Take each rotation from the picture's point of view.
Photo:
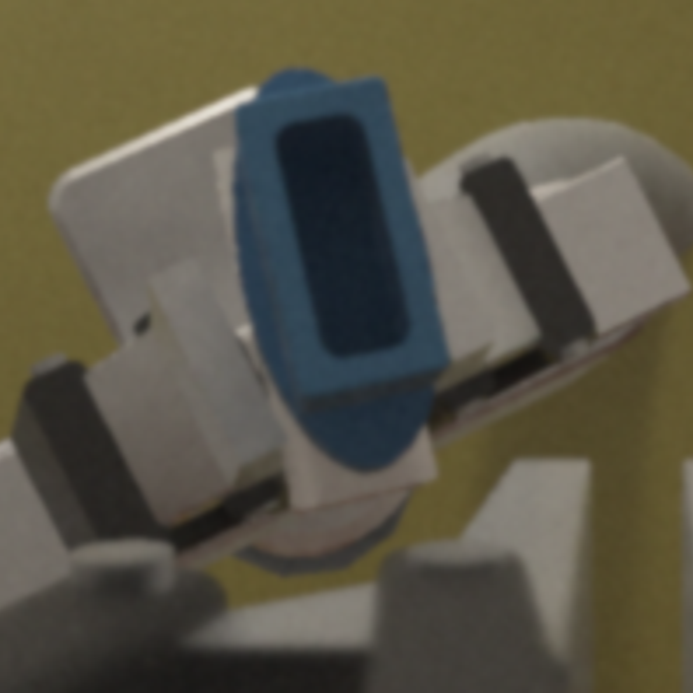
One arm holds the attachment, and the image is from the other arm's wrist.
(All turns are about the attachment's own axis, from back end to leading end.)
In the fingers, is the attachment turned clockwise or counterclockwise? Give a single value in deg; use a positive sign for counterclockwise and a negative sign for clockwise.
-13.7

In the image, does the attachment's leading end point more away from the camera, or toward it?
Toward

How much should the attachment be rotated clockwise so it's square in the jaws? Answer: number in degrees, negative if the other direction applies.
-13.7
